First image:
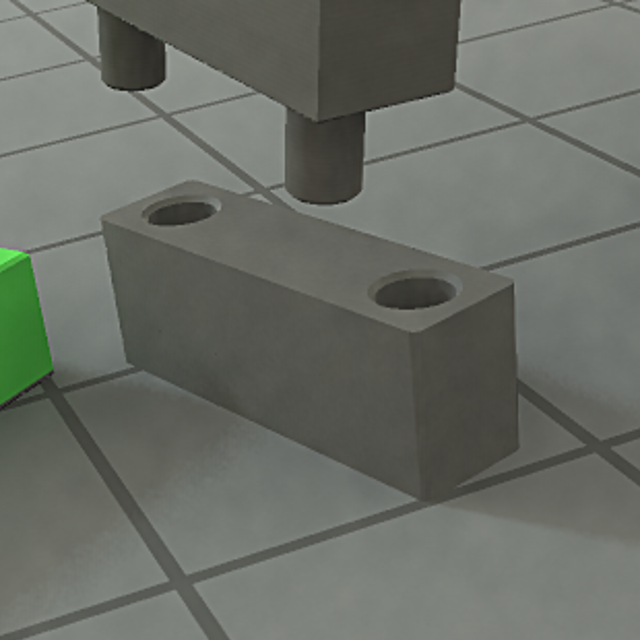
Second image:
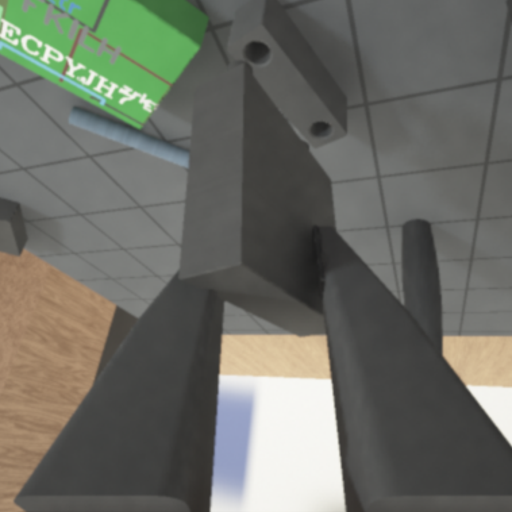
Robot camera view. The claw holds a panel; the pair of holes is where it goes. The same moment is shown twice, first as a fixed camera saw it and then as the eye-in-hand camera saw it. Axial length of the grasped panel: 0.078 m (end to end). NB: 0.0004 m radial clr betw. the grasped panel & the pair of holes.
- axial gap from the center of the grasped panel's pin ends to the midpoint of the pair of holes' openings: 14.6 mm
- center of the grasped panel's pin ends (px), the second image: [272, 112]
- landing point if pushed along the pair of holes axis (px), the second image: [275, 85]
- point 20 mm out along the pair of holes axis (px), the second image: [288, 132]
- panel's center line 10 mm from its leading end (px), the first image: [219, 53]
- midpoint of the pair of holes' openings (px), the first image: [288, 246]
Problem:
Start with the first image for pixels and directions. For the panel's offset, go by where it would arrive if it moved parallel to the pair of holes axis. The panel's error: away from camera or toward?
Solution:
Away from the camera.
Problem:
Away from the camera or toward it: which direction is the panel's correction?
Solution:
Toward the camera.
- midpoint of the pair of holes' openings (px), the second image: [292, 95]
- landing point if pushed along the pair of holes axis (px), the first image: [235, 240]
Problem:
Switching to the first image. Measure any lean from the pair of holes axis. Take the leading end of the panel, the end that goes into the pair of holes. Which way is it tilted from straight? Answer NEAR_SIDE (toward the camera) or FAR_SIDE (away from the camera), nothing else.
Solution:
FAR_SIDE
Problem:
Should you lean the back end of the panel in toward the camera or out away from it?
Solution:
away
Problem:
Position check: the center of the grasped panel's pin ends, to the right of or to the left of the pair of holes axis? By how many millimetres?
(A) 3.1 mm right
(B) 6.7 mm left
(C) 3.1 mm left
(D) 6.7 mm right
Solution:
B
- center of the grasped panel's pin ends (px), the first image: [220, 132]
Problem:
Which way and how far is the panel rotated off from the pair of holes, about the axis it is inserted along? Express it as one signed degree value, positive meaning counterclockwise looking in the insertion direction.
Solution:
-8°
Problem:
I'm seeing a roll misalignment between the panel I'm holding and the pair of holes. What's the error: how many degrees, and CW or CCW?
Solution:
8° CW
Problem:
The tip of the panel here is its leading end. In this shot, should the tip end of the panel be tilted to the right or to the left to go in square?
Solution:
It should be tilted to the right.
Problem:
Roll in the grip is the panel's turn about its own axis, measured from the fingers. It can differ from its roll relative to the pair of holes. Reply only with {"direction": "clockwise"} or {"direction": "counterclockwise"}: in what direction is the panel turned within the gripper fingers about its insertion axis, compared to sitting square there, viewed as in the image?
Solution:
{"direction": "counterclockwise"}
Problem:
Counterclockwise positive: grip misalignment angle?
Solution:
+28°
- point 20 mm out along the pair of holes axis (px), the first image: [270, 93]
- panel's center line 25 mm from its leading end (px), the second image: [273, 165]
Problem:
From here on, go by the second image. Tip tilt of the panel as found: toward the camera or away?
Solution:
As found, the tip is tilted 2° toward the camera.
